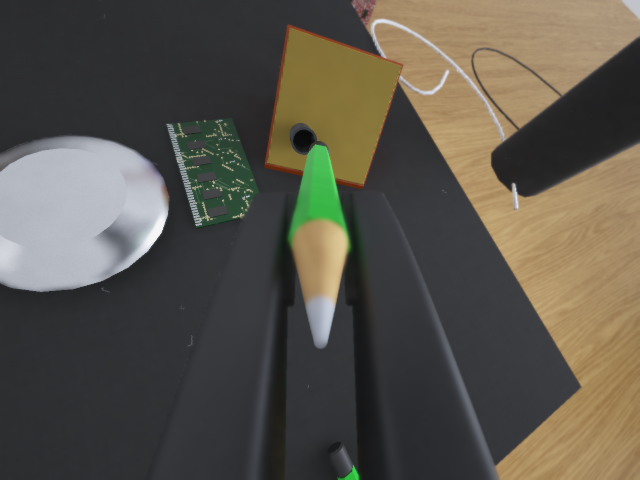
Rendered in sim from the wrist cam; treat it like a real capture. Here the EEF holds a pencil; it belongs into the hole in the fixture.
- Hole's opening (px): (304, 141)
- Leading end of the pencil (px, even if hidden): (318, 151)
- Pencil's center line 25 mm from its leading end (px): (318, 159)

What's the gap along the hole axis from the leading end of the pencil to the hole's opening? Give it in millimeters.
Hard to tell when looking along the axis: probably 28 to 47 mm. A look from the side would settle it.
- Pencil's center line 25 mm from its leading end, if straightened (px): (325, 161)
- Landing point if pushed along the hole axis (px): (312, 142)

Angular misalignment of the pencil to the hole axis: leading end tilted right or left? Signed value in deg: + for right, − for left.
7

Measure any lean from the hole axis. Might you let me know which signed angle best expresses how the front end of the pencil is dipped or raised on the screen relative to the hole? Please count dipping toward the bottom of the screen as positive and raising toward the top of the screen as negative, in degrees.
+2°

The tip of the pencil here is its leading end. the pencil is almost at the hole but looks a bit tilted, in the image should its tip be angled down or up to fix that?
its tip should be angled up.

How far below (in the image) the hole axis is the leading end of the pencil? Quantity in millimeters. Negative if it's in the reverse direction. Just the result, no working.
1

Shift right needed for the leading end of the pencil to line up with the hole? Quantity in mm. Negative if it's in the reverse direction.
-5

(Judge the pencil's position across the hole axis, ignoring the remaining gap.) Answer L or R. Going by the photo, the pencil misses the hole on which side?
R
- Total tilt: 7 degrees
